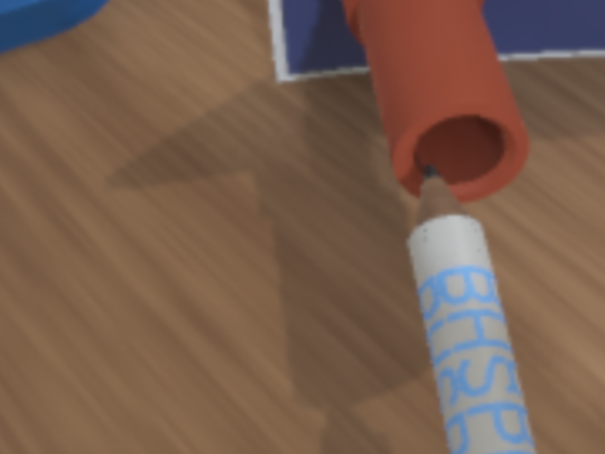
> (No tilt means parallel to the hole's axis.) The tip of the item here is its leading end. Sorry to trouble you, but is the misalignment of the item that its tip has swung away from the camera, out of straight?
No
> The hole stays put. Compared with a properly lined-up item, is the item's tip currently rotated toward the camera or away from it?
The tip is rotated 8° toward the camera.
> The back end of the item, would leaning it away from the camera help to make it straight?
No
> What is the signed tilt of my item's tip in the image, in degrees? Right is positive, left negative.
2°
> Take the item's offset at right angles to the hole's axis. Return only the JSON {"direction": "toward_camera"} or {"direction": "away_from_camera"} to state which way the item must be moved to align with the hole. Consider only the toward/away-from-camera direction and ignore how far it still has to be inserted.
{"direction": "away_from_camera"}
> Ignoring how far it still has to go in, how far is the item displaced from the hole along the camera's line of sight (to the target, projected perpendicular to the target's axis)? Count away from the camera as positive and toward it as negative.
-1.9 mm
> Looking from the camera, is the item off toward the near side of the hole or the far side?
Near side
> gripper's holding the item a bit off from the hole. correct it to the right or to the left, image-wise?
to the right
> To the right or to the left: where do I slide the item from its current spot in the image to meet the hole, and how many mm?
To the right, 5.2 mm
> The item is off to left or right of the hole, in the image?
Left
